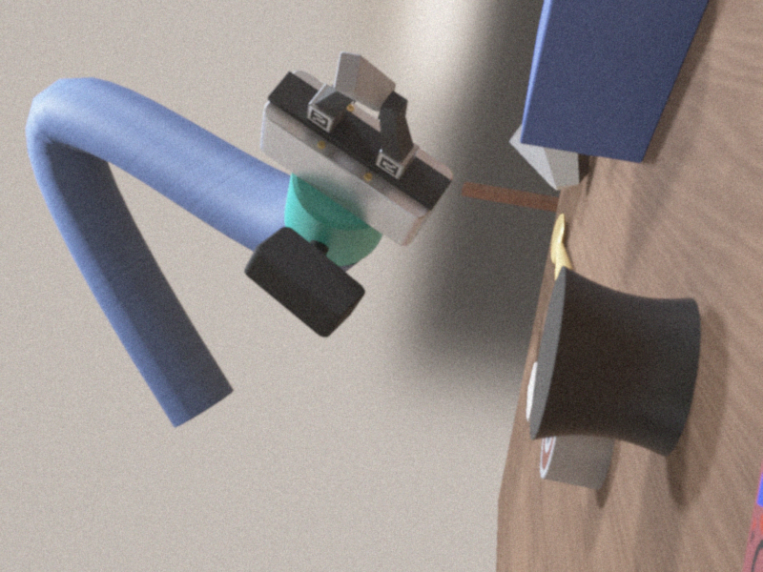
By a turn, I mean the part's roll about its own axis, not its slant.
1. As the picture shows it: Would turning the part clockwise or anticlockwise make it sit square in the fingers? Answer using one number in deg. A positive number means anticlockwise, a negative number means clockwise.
-23
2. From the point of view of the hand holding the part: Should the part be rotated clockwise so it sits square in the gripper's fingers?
no
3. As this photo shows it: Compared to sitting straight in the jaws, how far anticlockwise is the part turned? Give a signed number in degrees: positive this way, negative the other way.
23
